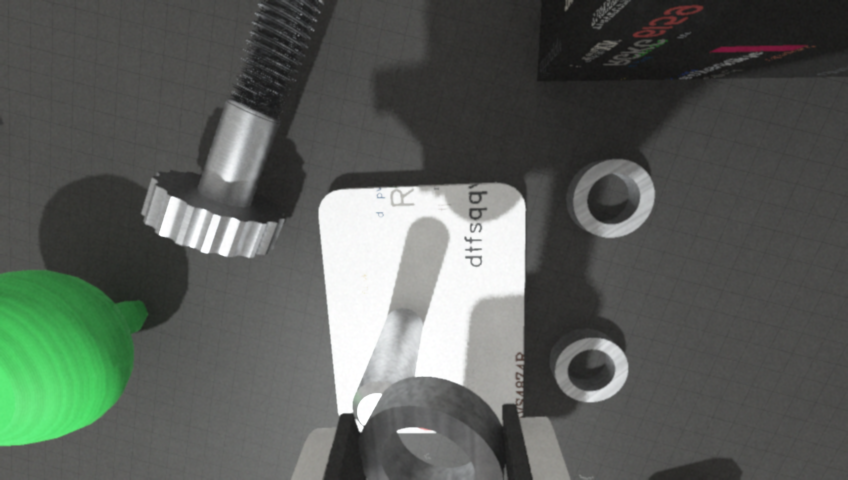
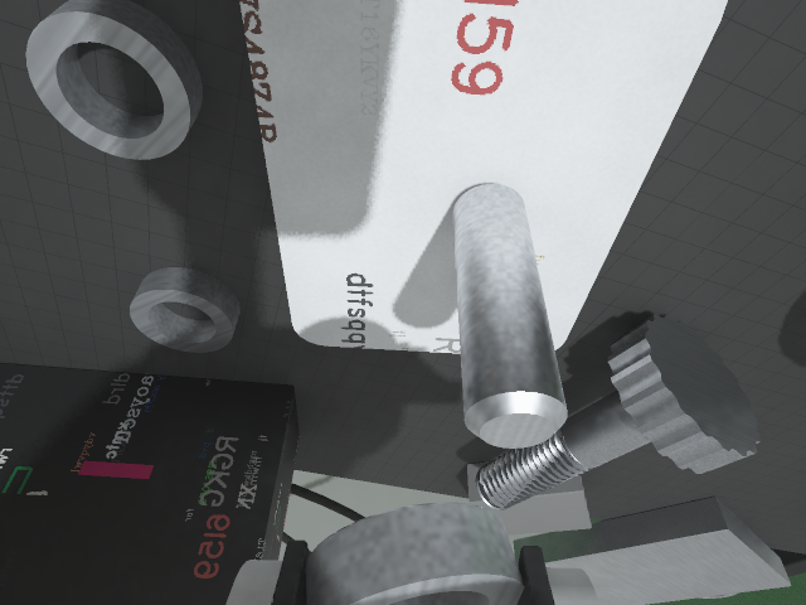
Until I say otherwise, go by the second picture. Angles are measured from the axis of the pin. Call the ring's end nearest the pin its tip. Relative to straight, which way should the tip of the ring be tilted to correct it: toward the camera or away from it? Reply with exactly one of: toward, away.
toward
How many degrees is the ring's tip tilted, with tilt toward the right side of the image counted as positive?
-13°
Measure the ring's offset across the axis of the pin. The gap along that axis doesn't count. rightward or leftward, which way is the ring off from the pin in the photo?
leftward
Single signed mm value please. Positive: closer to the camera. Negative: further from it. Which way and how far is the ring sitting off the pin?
-4.1
